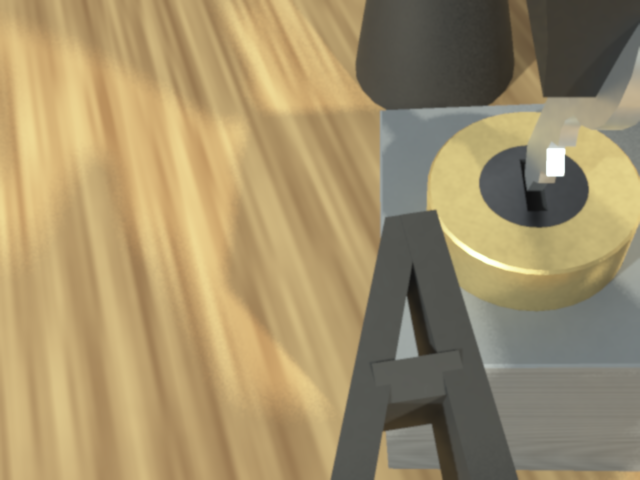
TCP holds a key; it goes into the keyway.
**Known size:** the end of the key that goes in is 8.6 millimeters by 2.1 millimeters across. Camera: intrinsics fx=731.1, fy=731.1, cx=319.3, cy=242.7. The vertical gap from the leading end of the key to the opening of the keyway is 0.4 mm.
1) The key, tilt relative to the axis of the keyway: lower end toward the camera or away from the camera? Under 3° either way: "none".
away
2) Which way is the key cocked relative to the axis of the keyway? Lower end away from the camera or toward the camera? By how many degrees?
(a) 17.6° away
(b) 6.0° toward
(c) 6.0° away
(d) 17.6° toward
c
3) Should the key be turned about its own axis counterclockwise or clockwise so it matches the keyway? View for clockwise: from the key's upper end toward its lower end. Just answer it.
clockwise
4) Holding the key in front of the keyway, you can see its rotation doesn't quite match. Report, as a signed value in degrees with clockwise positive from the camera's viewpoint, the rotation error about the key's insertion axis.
-2.1 degrees
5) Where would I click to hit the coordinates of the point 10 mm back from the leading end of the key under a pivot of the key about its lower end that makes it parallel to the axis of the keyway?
[544, 131]
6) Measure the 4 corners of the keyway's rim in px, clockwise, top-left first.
[519, 159], [538, 159], [547, 211], [527, 211]
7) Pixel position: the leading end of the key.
[533, 182]
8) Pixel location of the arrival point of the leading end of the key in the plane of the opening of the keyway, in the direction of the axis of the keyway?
[533, 184]
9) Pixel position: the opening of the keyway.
[533, 184]
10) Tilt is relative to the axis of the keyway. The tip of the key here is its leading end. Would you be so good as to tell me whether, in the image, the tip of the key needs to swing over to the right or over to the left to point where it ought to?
It needs to swing 8.0° over to the right.
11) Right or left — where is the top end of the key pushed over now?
It is pushed over to the right.
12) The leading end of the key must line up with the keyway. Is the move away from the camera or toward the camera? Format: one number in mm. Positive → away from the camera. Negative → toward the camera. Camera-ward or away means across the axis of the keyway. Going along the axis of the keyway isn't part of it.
0
